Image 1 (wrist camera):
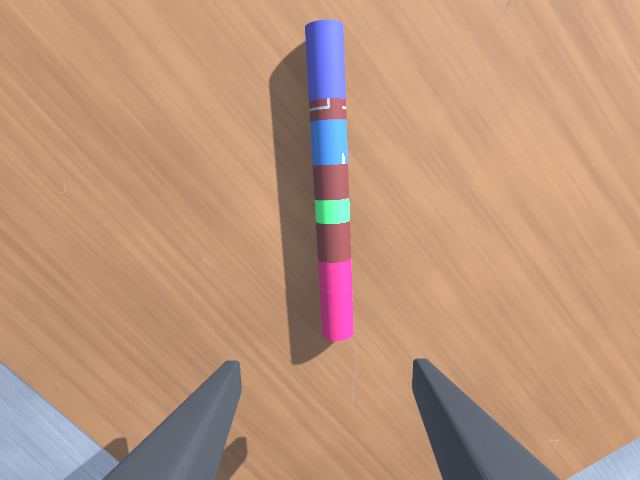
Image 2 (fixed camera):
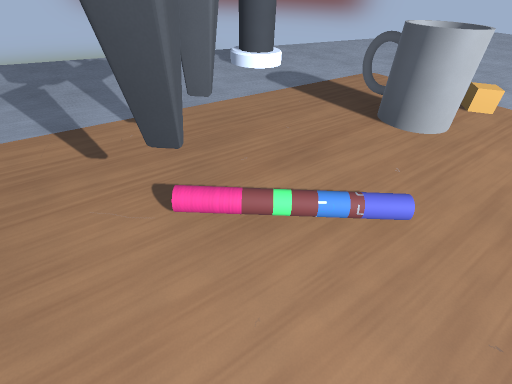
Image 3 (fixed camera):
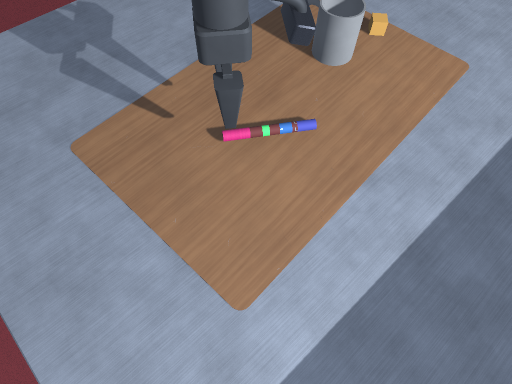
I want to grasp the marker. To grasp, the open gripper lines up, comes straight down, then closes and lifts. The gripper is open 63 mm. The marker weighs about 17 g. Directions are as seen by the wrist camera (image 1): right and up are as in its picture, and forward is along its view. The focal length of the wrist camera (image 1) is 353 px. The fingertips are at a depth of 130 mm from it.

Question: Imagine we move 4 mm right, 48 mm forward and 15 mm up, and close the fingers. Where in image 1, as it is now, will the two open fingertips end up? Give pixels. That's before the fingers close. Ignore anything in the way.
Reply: [269, 308] and [395, 307]

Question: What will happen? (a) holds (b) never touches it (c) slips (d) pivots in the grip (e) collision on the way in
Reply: a
